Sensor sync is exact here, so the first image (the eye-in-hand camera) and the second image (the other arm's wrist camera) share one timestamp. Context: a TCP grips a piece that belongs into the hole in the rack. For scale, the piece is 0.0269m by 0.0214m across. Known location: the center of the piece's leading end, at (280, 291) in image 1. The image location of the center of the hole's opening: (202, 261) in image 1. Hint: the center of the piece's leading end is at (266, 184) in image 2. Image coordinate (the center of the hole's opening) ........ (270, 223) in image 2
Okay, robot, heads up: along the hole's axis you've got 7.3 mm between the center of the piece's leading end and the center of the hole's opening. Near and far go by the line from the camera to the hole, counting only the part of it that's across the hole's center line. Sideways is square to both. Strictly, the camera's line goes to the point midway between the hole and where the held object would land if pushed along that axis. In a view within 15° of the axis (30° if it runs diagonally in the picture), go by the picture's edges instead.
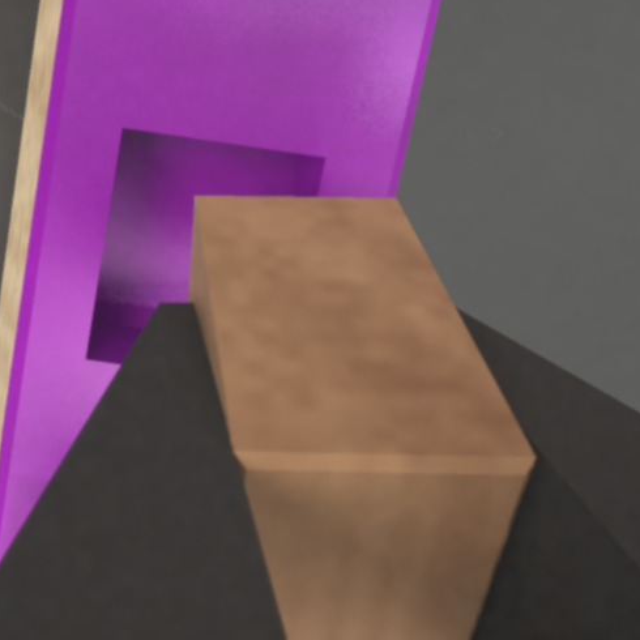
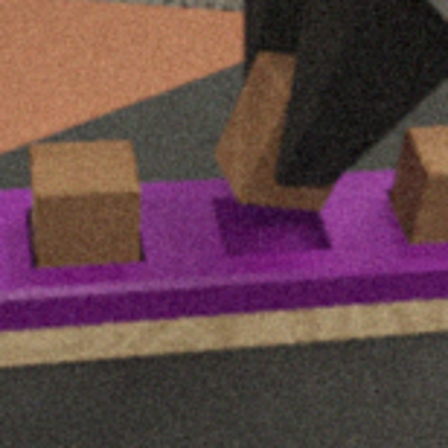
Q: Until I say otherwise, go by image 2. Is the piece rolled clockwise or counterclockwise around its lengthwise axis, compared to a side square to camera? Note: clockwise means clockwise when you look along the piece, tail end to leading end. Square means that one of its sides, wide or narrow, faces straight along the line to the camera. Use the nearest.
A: Counterclockwise
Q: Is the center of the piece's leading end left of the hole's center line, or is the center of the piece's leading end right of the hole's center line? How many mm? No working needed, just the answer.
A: Left, 3 mm
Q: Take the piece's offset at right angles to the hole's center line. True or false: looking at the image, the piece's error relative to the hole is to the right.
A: False
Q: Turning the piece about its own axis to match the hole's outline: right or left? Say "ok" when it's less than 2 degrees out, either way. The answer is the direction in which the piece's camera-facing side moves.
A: Left
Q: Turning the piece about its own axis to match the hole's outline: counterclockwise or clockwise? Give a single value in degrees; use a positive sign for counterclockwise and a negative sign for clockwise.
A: -8
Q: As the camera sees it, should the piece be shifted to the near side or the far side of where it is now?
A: the near side
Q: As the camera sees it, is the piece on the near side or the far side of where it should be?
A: the far side
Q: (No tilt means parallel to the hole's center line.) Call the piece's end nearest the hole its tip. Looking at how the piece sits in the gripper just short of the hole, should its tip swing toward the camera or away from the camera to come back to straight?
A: Its tip should swing 6° away from the camera.
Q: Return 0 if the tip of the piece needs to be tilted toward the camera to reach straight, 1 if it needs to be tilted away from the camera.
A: 1
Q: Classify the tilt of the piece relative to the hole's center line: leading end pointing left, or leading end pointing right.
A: Left
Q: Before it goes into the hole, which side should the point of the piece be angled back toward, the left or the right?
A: It should be angled back toward the right.
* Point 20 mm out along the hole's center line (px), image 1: (227, 329)
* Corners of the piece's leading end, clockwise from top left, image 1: (201, 198), (384, 200), (351, 373), (189, 371)
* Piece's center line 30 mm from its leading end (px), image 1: (342, 520)
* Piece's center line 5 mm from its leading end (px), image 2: (273, 170)
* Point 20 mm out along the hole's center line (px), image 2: (278, 166)
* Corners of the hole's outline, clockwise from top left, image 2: (210, 198), (312, 192), (333, 249), (225, 256)
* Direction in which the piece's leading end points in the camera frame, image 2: [-0.37, 0.72, 0.58]
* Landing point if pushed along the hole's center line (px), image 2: (264, 204)
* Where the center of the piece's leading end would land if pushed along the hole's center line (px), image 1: (268, 268)
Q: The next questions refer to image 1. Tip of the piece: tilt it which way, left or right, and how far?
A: 8° to the left
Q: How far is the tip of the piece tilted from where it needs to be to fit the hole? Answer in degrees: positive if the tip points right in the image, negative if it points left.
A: +8°
